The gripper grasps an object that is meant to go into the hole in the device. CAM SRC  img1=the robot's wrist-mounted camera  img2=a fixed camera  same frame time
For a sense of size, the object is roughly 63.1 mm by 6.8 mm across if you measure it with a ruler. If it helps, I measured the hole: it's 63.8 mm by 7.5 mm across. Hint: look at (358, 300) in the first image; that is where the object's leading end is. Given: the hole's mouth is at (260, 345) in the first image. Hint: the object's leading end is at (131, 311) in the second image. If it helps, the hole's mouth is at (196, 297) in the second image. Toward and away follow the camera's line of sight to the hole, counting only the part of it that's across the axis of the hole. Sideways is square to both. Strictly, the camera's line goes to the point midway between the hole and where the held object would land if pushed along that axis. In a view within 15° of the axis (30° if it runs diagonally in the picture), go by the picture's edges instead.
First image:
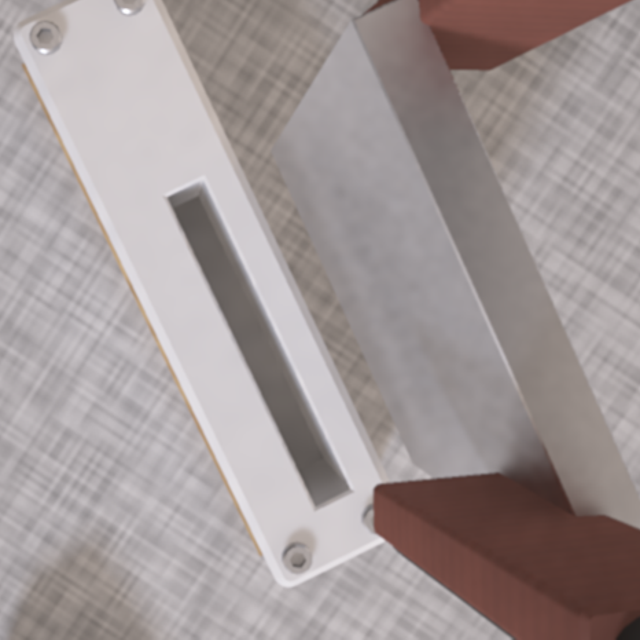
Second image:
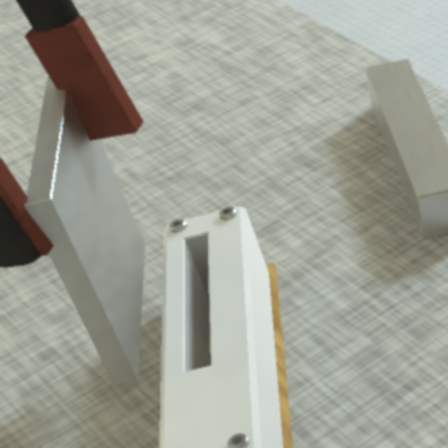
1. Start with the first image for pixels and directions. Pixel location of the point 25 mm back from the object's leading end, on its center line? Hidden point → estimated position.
(397, 301)
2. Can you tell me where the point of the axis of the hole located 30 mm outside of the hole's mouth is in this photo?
(283, 361)
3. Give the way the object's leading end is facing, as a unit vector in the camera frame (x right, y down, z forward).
[-0.03, -0.02, 1.00]
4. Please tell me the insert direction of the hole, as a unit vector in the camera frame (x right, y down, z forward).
[-0.04, -0.03, 1.00]
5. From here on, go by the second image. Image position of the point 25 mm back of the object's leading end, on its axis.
(102, 248)
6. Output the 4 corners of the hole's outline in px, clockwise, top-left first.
(184, 238), (207, 232), (210, 364), (184, 371)
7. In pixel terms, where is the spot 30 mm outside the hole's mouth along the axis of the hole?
(164, 220)
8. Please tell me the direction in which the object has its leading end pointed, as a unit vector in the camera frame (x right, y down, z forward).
[0.15, 0.76, 0.64]
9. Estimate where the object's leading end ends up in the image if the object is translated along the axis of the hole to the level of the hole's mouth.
(131, 313)
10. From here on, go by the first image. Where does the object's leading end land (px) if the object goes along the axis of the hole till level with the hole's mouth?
(357, 300)
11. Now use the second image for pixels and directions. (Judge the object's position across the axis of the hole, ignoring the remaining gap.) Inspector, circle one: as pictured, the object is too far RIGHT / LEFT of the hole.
Left
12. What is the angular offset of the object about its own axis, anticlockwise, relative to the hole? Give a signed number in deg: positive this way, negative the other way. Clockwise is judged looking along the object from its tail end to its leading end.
-1
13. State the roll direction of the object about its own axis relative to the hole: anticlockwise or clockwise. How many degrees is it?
clockwise, 1°
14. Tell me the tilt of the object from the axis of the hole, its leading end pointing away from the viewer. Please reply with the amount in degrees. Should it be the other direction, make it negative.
+1
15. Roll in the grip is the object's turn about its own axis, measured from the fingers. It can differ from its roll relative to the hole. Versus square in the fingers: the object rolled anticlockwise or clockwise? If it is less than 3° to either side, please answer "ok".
anticlockwise
